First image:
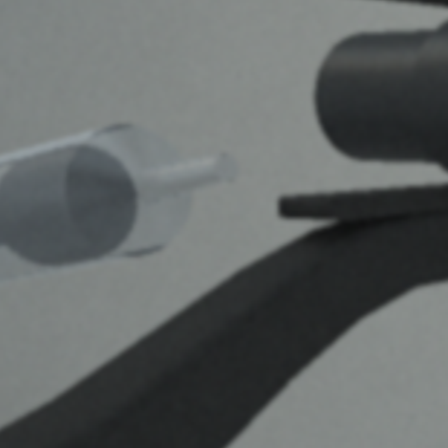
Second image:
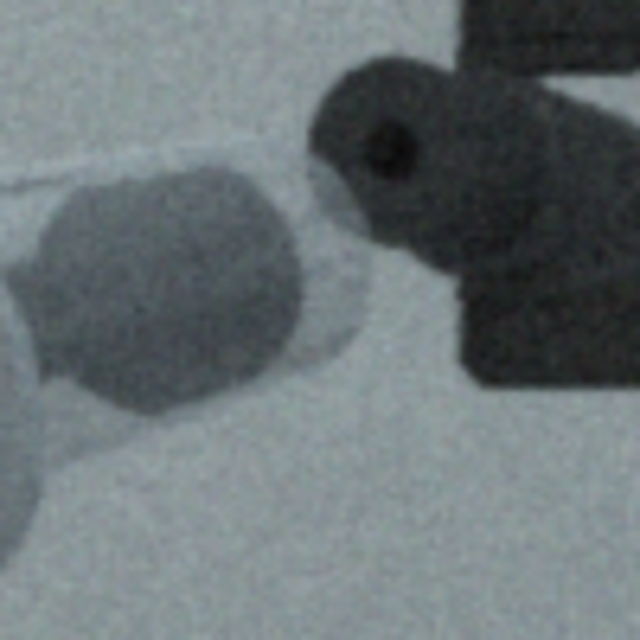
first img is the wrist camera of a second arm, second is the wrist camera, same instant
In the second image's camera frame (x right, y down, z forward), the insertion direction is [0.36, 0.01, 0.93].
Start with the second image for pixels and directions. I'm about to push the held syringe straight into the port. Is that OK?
Not yet. Tilt the held syringe's rear end 9° toward the top of the picture and 7° further from the camera, pivoting on its tip. Move the held syringe 7 mm toward the top of the picture and 7 mm further from the camera. Then guide it straight in.
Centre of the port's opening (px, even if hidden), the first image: [369, 96]
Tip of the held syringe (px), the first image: [226, 167]
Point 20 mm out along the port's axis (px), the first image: [256, 97]
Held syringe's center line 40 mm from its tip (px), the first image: [16, 217]
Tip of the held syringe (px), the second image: [350, 236]
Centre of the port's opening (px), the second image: [390, 150]
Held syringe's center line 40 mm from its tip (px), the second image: [87, 307]
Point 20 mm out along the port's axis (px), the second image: [269, 117]
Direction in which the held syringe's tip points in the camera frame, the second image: [0.29, -0.18, 0.94]
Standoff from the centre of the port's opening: 18 mm
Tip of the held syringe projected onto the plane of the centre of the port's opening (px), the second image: [452, 256]
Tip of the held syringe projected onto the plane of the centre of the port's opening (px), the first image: [329, 171]

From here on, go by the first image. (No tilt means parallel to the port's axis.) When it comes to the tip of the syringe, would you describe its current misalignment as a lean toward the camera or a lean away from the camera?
Away

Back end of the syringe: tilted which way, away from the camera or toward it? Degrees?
Toward the camera, 4°
